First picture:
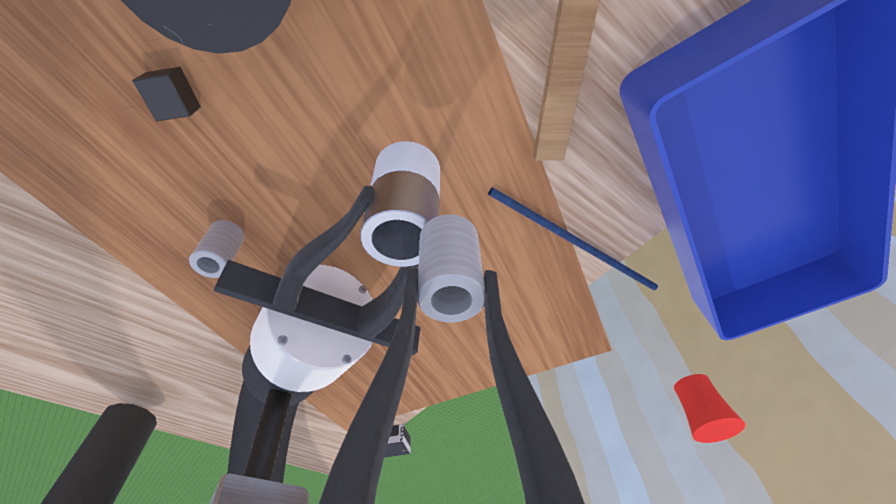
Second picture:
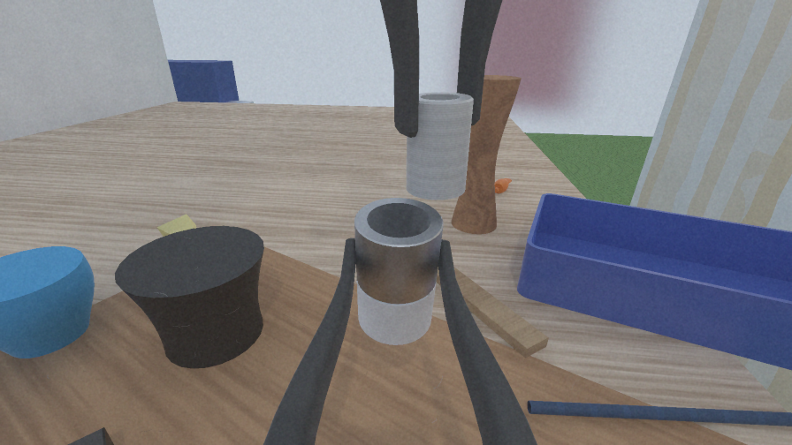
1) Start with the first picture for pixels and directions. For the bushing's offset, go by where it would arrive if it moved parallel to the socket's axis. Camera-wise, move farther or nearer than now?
Farther

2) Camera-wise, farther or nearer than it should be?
Nearer

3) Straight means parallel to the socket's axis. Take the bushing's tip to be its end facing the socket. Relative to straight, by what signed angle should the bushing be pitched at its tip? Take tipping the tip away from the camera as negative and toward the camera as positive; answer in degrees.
+6°

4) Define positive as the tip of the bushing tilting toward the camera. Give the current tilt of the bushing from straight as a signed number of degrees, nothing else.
-6

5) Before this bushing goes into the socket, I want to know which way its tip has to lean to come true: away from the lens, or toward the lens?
Toward the lens

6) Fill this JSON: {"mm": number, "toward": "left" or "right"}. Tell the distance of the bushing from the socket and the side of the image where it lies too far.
{"mm": 17, "toward": "right"}
